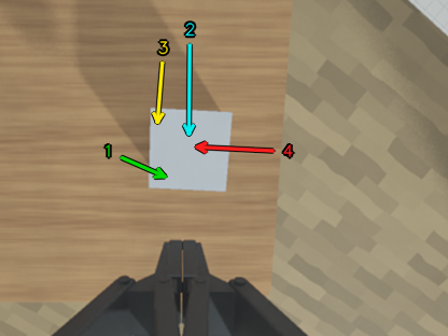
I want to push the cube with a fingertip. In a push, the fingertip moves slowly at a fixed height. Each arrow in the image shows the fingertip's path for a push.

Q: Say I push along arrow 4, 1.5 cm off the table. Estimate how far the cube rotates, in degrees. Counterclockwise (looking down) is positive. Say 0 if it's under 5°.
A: 0
